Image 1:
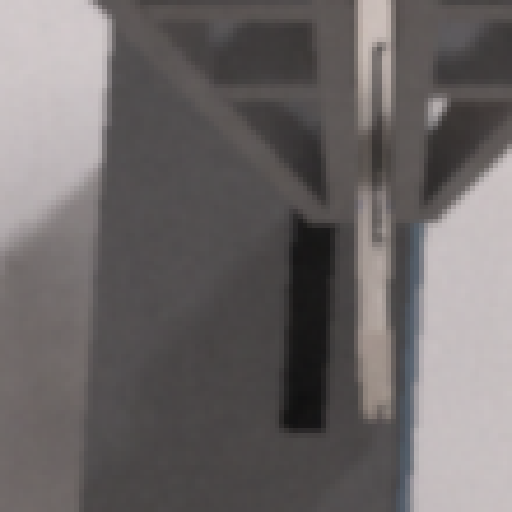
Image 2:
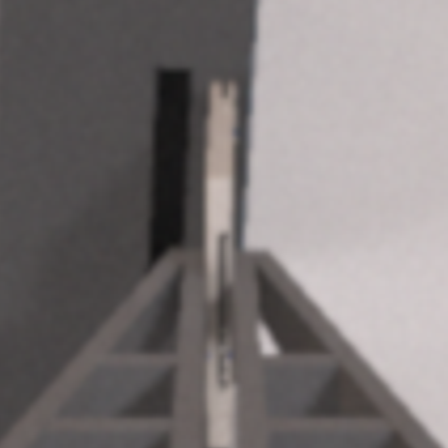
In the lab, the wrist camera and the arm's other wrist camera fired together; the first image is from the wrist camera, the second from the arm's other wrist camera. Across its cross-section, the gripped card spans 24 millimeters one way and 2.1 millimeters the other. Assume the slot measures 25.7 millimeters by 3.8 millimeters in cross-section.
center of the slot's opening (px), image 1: (310,277)
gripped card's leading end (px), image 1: (378,274)
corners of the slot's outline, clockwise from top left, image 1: (296,123), (342,125), (325,433), (279,431)
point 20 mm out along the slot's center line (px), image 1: (301,220)
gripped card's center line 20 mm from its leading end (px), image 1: (375,203)
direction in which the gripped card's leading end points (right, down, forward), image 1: [0.01, 0.13, 0.99]
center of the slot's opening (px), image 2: (168,189)
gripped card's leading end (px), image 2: (222,199)
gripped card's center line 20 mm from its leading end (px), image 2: (220,267)
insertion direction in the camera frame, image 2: [0.00, -0.28, 0.96]
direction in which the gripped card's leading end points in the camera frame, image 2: [0.01, -0.23, 0.97]
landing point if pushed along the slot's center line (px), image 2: (223,191)
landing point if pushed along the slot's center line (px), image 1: (378,279)
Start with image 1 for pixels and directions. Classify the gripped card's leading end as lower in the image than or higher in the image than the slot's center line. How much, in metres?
0.0002 m lower
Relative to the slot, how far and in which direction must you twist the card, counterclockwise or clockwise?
Twist it 2.9° clockwise.
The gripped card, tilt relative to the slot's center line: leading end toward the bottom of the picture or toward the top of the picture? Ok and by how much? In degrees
2.7 degrees down
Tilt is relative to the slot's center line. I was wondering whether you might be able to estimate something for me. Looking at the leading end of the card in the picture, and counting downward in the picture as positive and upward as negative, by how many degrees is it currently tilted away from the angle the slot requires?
+2.7°
